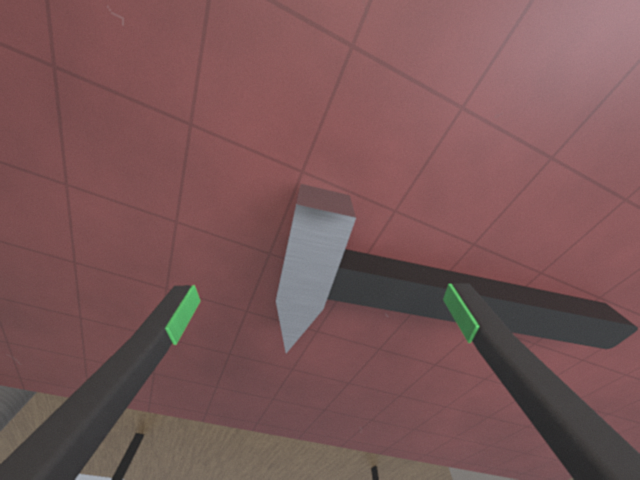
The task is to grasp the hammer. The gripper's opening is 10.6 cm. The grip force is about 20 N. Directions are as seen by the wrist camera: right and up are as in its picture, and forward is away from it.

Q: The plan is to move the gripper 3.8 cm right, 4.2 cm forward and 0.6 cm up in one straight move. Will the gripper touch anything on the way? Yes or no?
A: Yes
